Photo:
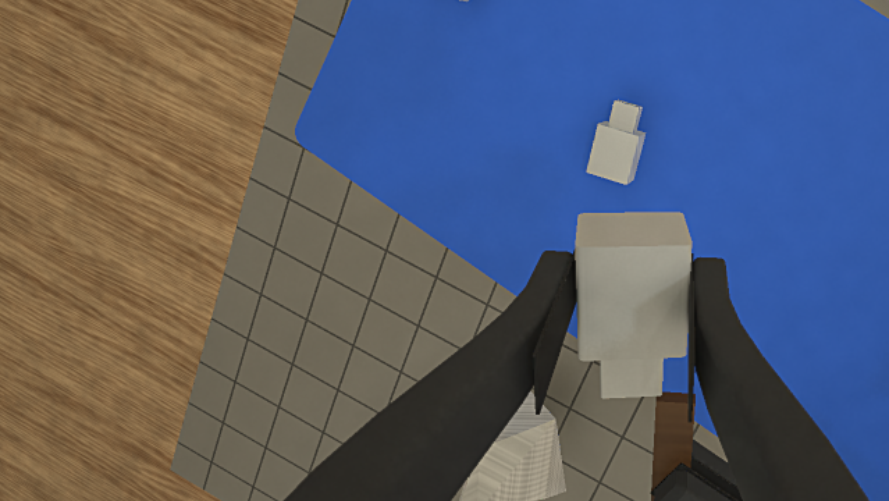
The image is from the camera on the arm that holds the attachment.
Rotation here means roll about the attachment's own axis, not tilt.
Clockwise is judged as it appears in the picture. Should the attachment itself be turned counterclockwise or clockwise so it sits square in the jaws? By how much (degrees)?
Clockwise, 8 deg

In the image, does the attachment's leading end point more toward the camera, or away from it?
Away
